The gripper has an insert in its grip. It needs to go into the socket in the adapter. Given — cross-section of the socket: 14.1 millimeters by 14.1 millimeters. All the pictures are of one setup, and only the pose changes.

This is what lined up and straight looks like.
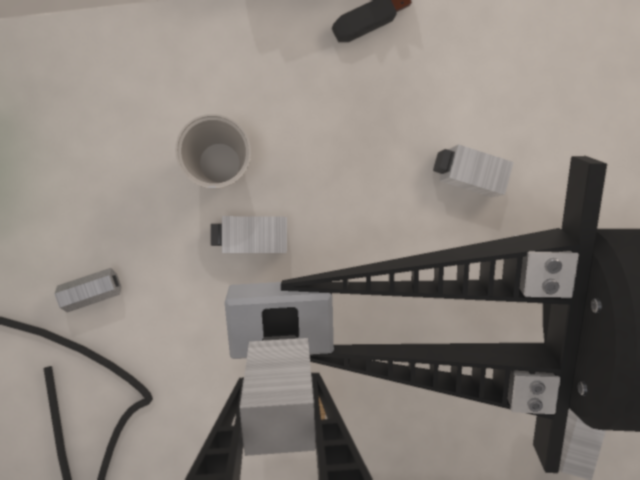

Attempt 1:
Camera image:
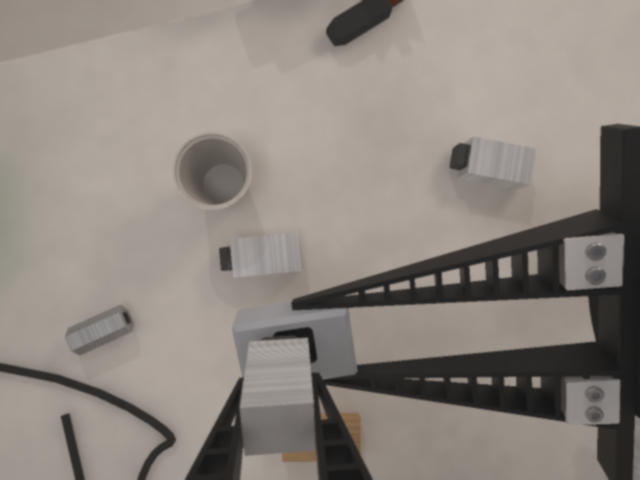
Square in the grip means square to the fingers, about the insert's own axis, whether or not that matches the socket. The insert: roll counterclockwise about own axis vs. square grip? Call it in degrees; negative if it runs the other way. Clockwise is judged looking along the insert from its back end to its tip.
0.0
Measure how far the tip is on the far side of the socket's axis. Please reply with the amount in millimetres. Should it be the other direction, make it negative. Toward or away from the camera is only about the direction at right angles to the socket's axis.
1.0
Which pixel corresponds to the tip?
[280, 350]
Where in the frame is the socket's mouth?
[295, 347]
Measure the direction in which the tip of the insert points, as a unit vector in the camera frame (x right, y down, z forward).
[-0.07, -0.31, 0.95]
